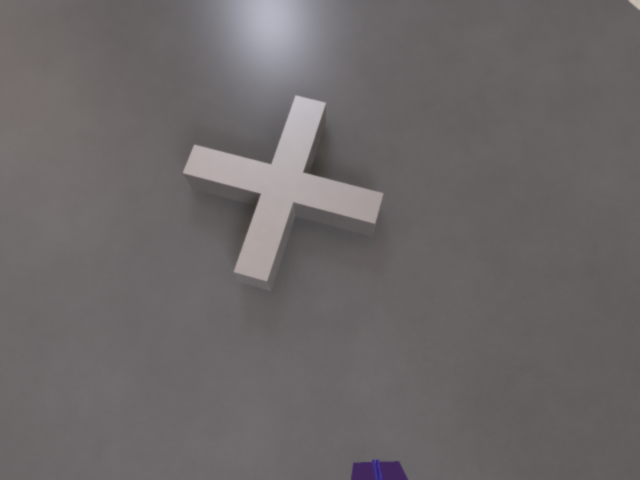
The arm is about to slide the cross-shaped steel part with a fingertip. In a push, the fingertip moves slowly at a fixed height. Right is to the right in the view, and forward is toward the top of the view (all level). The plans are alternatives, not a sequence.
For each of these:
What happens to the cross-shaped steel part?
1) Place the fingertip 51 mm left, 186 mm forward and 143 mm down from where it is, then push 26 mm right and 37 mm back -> It slides, and turns clockwise by about 25° (seen from above).
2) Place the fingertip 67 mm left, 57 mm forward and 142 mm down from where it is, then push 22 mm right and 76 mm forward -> It slides, and turns clockwise by about 5° (seen from above).
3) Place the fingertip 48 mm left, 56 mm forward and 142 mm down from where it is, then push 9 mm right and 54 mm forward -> It slides along with almost no turn.
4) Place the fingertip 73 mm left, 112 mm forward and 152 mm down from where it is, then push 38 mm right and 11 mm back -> It slides, and turns counterclockwise by about 25° (seen from above).
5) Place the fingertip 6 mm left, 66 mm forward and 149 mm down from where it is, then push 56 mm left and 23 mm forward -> It slides, and turns clockwise by about 20° (seen from above).
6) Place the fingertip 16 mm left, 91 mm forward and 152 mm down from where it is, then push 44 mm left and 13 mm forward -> It slides, and turns clockwise by about 25° (seen from above).
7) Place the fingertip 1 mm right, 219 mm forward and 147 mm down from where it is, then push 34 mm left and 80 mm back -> It slides along with almost no turn.
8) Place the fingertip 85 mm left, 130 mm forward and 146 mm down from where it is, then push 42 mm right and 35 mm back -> It slides, and turns counterclockwise by about 20° (seen from above).
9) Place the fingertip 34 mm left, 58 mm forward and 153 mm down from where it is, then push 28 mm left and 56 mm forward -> It slides, and turns clockwise by about 25° (seen from above).
